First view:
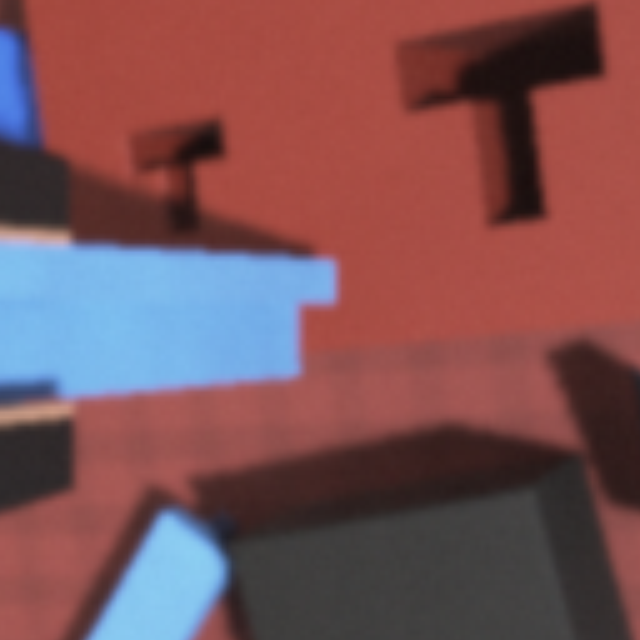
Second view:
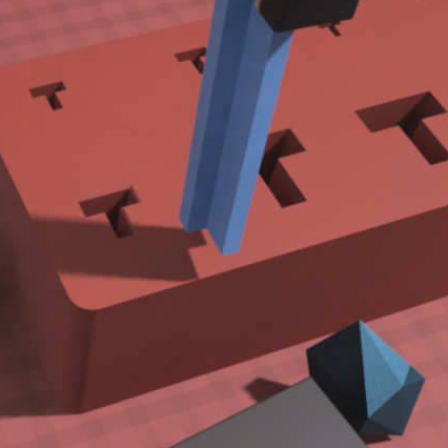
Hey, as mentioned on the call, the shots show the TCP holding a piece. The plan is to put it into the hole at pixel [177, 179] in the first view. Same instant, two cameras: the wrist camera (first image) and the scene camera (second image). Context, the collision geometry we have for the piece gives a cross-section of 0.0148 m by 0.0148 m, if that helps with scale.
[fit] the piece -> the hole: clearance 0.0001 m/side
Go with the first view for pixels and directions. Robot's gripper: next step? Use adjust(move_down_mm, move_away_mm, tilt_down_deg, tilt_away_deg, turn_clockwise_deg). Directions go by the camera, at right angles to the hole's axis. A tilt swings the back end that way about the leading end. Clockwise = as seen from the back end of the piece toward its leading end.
adjust(-21.3, 17.2, 5, 0, -5)
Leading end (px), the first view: [284, 319]
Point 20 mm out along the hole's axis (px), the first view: [109, 183]
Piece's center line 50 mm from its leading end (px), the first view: [88, 323]
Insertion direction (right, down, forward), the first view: [0.55, -0.12, 0.82]
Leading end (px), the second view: [217, 233]
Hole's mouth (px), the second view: [115, 214]
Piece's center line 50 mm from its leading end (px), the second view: [256, 56]
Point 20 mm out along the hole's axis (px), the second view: [123, 159]
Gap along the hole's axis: 9.1 mm
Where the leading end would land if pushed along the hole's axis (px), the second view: [210, 256]
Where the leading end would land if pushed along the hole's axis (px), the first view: [310, 312]
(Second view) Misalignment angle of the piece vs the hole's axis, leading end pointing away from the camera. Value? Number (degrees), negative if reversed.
-4
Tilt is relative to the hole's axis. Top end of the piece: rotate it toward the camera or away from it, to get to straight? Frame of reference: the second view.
Toward
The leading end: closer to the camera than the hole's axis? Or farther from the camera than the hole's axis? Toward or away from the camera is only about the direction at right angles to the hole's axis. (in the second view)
Closer
